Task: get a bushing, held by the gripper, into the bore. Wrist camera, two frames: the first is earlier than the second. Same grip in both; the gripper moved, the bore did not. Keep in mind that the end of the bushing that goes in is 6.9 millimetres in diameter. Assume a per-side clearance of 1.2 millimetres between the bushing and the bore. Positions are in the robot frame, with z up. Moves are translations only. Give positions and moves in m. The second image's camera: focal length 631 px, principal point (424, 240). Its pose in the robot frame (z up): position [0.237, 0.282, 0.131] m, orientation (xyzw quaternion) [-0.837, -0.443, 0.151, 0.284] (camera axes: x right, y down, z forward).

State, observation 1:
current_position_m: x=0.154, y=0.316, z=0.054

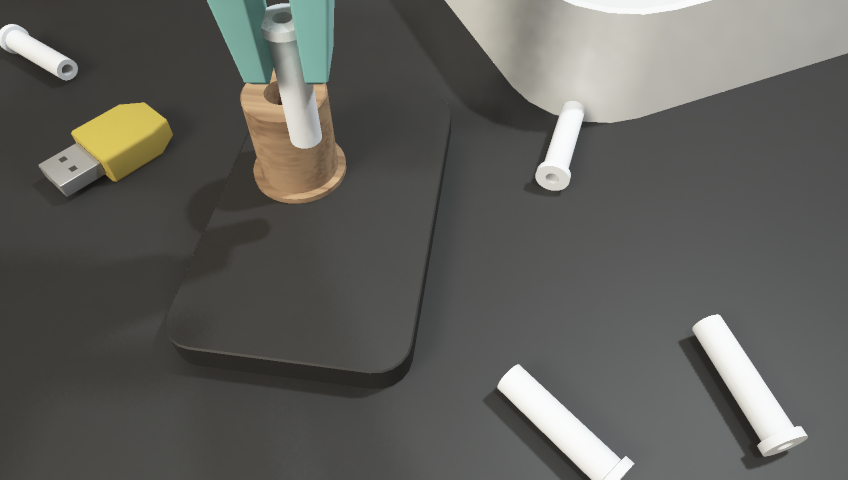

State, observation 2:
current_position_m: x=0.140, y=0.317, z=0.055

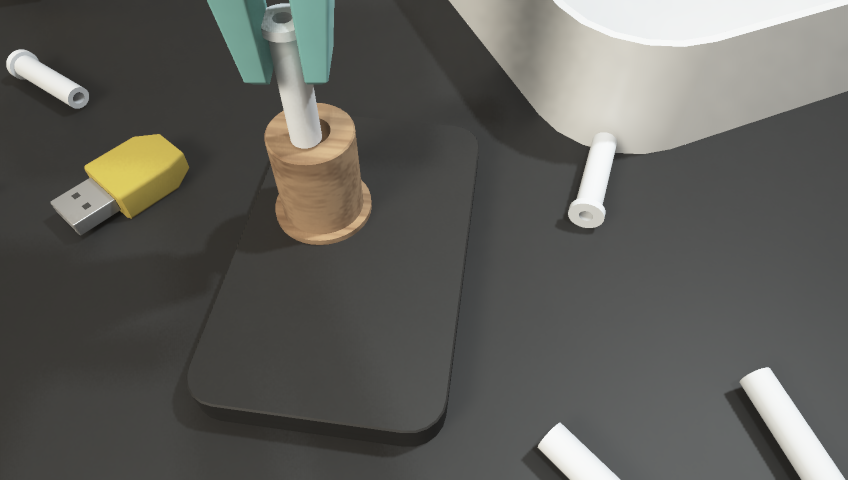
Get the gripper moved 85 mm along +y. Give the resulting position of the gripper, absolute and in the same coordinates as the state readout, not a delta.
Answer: x=0.140, y=0.402, z=0.055
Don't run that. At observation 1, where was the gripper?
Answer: x=0.154, y=0.316, z=0.054
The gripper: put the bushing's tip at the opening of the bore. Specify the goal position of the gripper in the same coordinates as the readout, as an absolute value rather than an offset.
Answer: x=0.138, y=0.319, z=0.054
